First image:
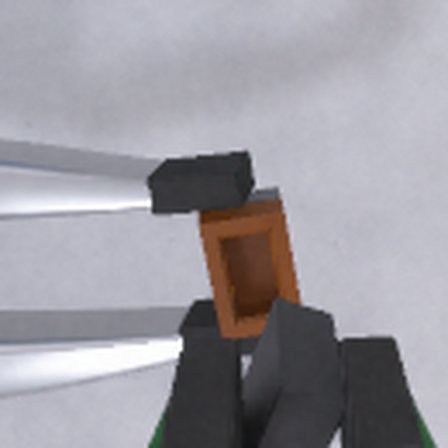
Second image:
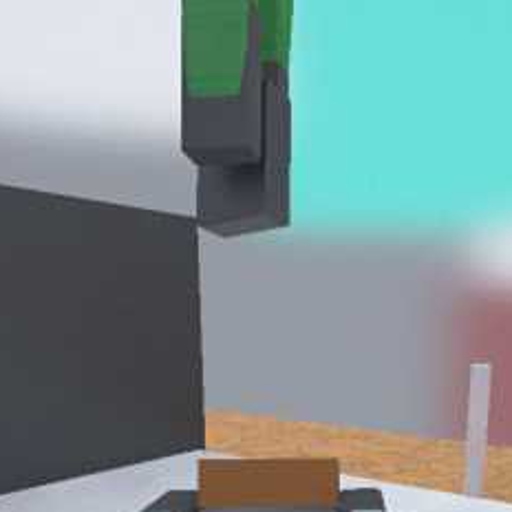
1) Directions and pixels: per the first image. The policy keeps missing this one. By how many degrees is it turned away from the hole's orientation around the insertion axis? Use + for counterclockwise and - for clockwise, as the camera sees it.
-28.9°
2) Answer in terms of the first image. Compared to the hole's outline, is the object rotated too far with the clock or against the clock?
with
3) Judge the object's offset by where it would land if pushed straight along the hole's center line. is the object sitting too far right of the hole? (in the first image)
yes
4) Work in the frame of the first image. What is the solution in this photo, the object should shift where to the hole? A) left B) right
A
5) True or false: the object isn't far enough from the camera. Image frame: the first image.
True
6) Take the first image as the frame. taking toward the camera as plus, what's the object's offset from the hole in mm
+8.0 mm
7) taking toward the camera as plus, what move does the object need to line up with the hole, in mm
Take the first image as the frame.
-8.0 mm
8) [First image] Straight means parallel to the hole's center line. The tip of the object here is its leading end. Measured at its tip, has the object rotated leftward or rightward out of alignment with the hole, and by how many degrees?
Rightward, 3.1°
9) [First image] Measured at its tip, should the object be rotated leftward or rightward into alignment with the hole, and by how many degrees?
Leftward, 3.1°
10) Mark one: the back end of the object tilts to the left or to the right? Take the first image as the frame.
left
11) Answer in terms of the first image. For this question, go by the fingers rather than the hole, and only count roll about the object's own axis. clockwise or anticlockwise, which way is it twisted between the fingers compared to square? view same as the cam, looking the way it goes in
clockwise
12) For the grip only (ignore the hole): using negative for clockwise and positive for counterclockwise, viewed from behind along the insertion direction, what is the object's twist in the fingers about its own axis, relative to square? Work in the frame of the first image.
-20.1°
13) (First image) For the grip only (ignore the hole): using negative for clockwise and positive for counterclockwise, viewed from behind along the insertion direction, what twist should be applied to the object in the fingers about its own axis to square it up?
20.1°
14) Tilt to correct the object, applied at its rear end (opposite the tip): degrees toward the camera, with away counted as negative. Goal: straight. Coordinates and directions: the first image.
1.8°
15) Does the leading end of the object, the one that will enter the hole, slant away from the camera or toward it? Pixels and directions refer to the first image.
toward
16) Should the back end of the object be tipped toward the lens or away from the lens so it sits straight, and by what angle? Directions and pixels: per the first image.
Toward the lens, 1.8°
